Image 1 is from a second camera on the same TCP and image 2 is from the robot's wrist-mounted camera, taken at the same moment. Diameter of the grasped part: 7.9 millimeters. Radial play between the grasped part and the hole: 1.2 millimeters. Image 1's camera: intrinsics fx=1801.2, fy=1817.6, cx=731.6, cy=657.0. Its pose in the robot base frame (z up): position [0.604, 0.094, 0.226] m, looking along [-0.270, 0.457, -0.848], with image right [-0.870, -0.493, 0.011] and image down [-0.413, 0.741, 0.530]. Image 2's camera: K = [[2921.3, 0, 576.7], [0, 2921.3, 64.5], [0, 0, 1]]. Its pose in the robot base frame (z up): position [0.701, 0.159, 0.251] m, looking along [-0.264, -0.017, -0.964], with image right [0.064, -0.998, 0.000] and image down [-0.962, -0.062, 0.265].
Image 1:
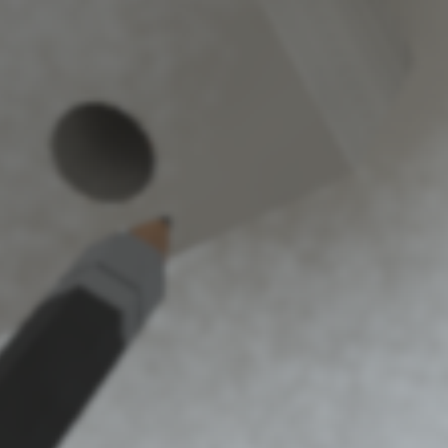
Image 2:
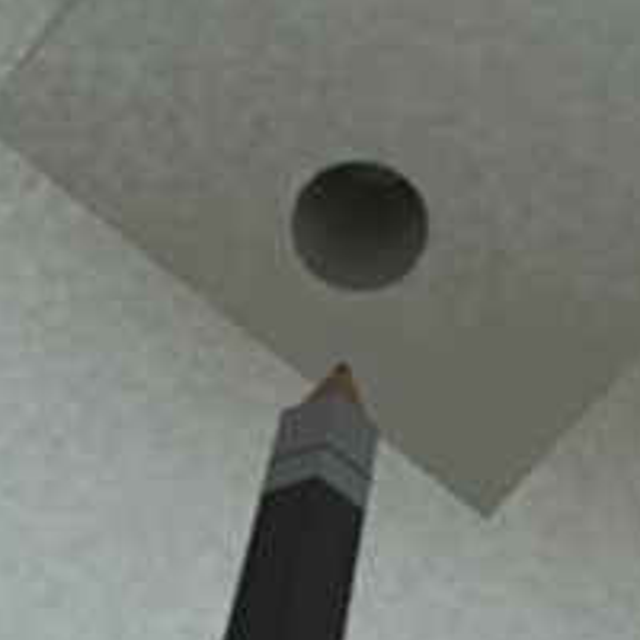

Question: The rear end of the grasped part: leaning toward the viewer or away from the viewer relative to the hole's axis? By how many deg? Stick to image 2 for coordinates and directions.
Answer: 0.0°
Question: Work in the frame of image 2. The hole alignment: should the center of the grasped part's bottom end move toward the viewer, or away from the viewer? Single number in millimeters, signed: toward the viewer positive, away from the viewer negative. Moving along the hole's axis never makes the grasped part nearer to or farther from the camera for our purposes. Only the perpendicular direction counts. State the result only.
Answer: +8.6
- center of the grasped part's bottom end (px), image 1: (167, 219)
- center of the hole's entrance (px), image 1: (102, 154)
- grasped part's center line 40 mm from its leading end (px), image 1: (40, 383)
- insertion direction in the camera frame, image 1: [-0.01, -0.53, 0.85]
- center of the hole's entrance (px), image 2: (359, 228)
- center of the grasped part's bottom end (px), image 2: (343, 367)
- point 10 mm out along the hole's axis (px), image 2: (349, 273)
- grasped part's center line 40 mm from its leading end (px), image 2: (291, 612)
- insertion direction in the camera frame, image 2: [0.00, -0.26, 0.96]
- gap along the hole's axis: 6.2 mm
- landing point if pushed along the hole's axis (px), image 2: (349, 337)
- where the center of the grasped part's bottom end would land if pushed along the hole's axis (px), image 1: (182, 199)
